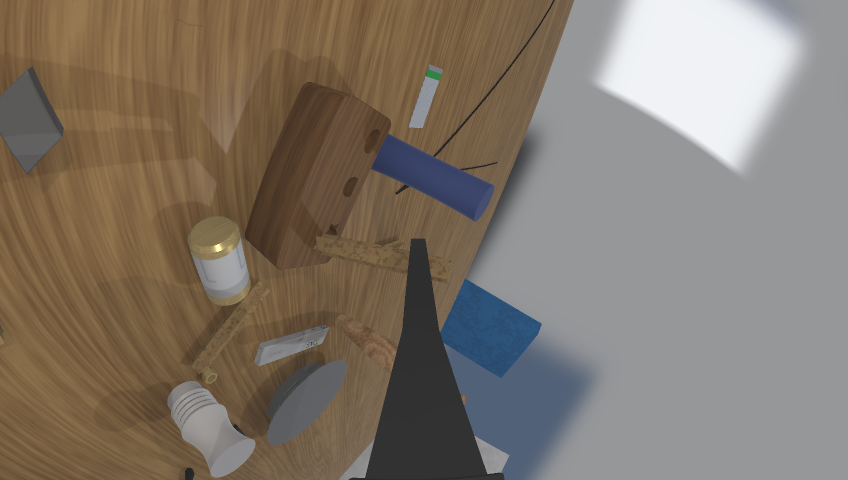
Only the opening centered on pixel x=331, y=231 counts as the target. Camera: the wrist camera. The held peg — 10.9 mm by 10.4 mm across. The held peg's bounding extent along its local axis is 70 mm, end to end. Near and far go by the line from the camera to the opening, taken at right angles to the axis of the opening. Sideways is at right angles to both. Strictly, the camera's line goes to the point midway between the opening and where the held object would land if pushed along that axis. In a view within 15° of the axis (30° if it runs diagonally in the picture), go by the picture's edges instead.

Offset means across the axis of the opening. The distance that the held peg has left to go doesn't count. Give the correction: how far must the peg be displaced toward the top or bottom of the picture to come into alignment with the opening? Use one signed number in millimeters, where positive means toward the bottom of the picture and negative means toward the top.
-8.9 mm
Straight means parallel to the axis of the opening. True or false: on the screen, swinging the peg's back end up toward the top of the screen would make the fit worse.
True
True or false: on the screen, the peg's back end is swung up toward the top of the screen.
True
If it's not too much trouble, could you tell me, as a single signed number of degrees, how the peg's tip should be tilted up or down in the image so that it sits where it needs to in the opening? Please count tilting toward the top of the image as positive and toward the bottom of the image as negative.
+18°
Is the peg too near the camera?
Yes
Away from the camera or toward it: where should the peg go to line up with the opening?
Away from it
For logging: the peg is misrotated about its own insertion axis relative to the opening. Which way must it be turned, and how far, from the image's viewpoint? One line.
clockwise 9 degrees
